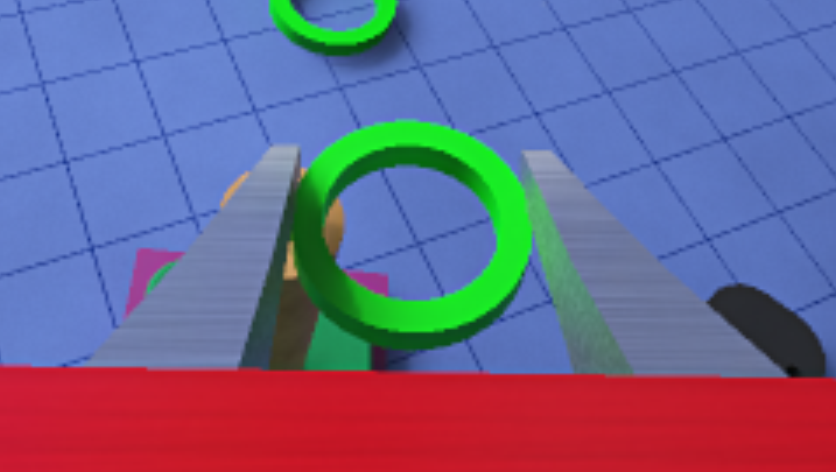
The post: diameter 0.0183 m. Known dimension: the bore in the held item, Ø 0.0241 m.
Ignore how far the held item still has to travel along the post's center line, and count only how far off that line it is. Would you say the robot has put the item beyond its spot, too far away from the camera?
No
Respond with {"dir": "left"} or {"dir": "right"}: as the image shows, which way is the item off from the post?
{"dir": "right"}
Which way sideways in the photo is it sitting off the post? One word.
right
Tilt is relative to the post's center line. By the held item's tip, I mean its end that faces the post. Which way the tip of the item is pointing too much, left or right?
It points too much to the right.
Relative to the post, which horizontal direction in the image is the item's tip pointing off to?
Right
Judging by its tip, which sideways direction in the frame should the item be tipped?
Left
